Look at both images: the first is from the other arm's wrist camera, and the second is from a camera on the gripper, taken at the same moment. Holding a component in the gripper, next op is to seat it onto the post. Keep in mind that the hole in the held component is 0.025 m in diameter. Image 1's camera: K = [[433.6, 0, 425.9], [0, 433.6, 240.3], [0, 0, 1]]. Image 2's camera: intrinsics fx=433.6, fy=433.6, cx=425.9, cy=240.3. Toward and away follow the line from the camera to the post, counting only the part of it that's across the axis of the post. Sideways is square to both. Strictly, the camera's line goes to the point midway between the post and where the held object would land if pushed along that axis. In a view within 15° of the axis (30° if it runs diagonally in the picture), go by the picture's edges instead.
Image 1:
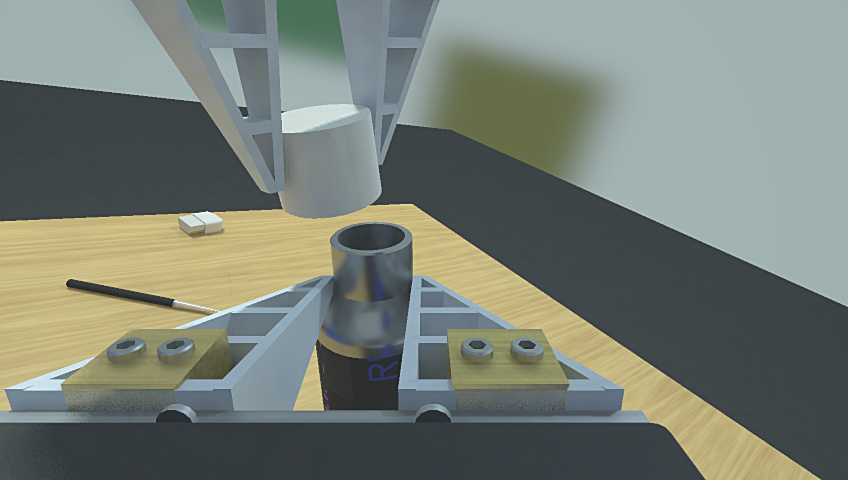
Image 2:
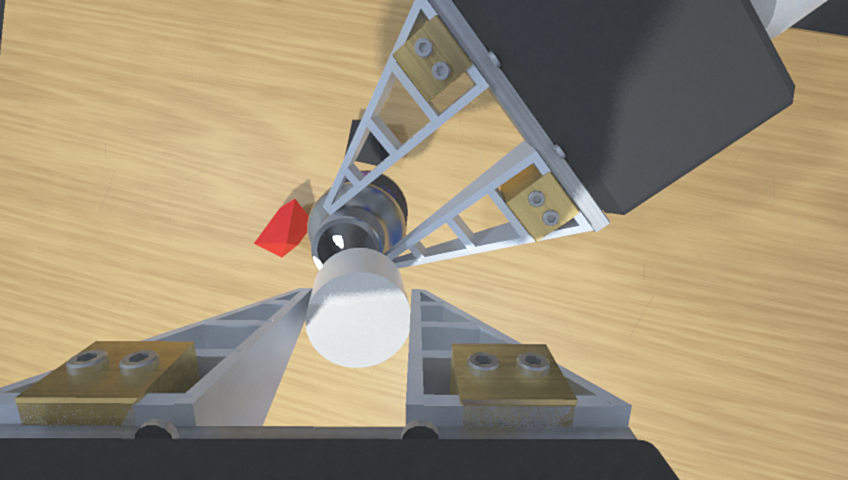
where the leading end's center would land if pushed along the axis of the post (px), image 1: (336, 233)
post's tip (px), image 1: (371, 236)
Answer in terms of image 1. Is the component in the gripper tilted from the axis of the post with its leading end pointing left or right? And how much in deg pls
right, 5.5 degrees
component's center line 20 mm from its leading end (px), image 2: (359, 317)
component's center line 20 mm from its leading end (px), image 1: (318, 127)
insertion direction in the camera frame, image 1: [0.00, 0.91, 0.41]
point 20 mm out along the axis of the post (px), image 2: (335, 271)
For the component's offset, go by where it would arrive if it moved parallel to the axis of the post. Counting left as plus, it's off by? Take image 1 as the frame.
10 mm
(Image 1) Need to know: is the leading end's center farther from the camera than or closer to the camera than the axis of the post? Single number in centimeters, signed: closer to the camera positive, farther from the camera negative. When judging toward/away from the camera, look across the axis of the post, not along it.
-0.4
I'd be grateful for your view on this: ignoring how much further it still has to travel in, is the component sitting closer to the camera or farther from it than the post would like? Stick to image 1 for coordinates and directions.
farther
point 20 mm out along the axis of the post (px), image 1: (367, 169)
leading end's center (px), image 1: (332, 196)
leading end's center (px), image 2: (359, 289)
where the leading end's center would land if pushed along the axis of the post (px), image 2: (363, 276)
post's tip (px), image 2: (346, 251)
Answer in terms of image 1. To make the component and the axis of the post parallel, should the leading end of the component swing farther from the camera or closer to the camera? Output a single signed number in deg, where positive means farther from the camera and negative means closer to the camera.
-4.9
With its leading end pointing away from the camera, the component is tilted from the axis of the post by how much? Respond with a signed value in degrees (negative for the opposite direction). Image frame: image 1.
4.9
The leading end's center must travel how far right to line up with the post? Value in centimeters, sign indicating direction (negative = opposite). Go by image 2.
-0.9
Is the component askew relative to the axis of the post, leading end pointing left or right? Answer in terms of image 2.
left
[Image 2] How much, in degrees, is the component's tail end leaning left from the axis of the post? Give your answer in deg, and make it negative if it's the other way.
-6.6
